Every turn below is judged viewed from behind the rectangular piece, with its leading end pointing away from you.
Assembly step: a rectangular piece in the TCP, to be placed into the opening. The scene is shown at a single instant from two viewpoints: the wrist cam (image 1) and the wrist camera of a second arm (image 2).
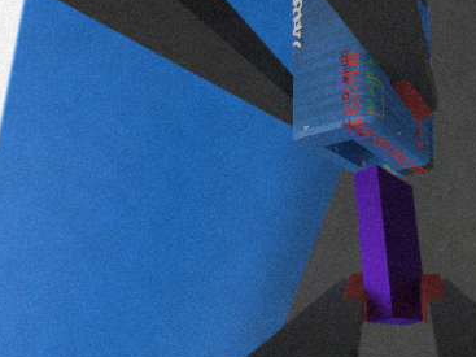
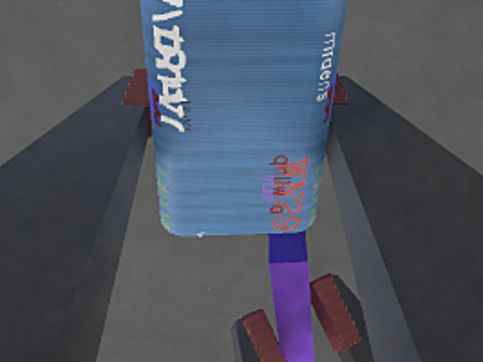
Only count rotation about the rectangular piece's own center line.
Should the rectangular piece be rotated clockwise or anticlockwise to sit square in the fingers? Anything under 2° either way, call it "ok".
Clockwise
